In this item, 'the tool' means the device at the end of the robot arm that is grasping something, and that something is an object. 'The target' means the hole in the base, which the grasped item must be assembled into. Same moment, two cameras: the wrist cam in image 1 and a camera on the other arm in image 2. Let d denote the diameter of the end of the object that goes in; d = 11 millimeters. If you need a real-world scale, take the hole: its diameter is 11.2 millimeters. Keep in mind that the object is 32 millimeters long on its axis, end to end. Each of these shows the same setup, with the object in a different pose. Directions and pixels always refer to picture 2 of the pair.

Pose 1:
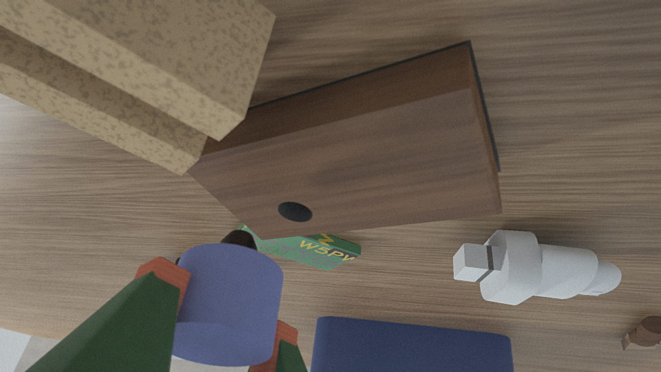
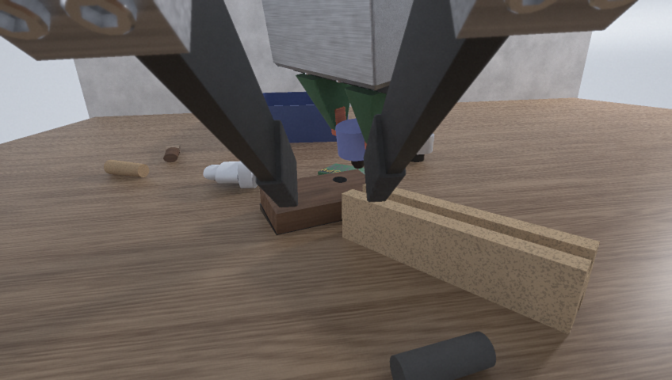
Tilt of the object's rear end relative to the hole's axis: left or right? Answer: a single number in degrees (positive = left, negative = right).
+7
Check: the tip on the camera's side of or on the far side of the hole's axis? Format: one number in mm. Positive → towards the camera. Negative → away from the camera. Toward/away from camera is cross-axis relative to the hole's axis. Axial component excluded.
+0.2
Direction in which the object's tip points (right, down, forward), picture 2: [0.10, 0.85, 0.52]
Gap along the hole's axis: 11.5 mm

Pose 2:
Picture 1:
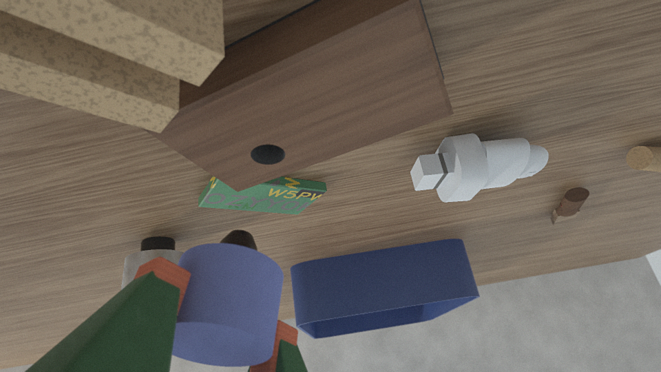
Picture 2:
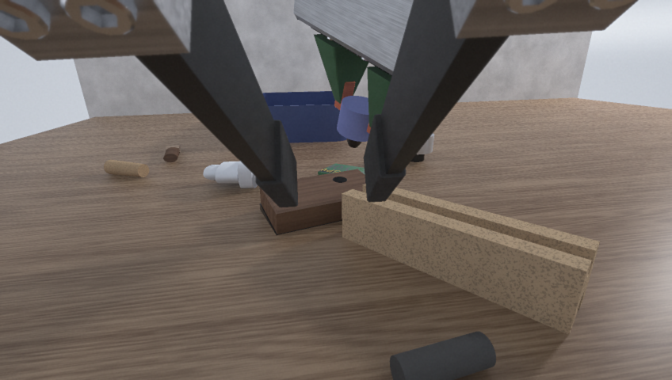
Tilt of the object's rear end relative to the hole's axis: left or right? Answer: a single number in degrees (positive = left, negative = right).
-9
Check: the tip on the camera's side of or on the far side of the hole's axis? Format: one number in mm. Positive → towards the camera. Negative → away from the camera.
-3.8
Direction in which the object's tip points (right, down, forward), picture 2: [-0.17, 0.77, 0.62]
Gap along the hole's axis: 26.3 mm

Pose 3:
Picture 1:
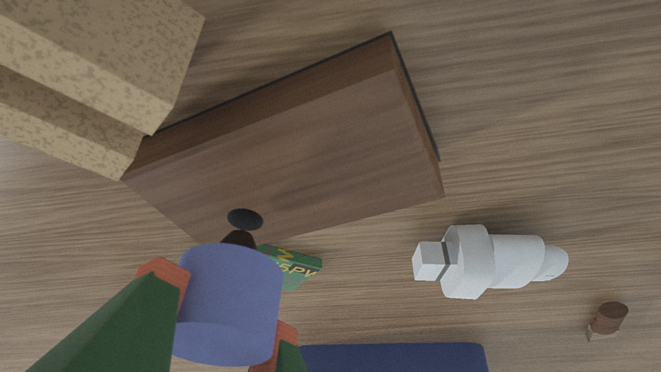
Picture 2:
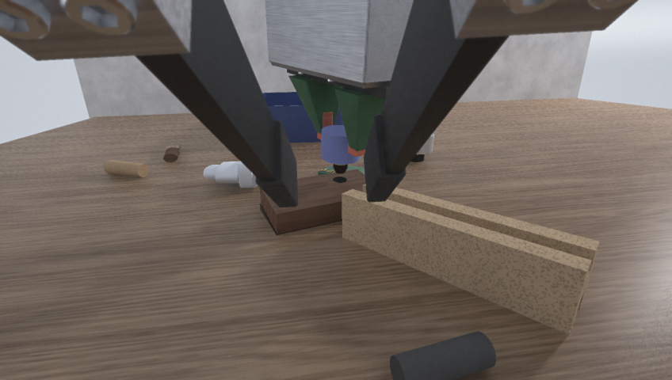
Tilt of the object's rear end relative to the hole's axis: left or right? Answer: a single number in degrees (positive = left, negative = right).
0
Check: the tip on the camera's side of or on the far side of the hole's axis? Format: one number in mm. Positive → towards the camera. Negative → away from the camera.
0.0
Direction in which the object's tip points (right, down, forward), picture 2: [-0.03, 0.89, 0.45]
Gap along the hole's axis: 6.3 mm

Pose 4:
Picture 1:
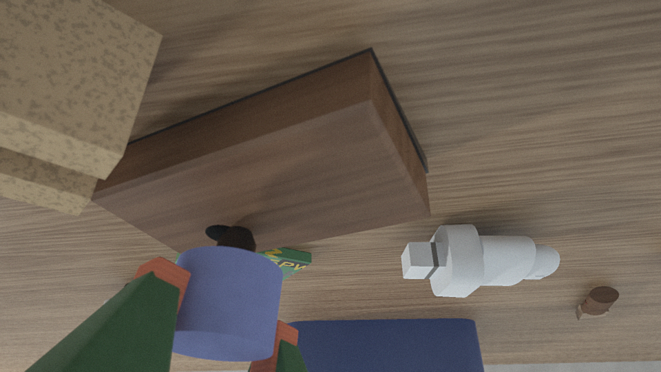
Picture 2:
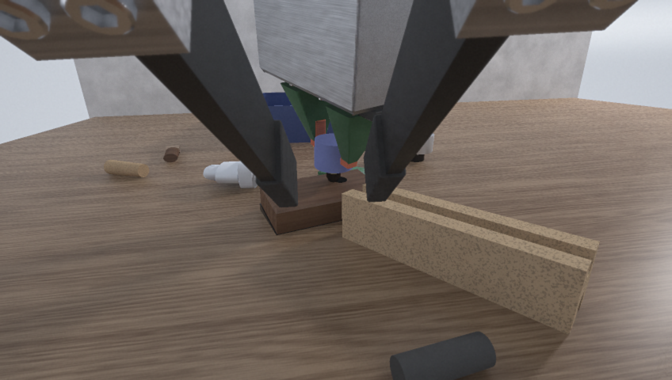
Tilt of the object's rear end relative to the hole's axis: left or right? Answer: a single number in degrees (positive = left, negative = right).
0
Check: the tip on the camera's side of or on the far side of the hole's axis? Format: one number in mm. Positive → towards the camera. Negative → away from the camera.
+2.0
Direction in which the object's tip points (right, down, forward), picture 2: [-0.03, 0.90, 0.44]
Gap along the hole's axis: 0.2 mm
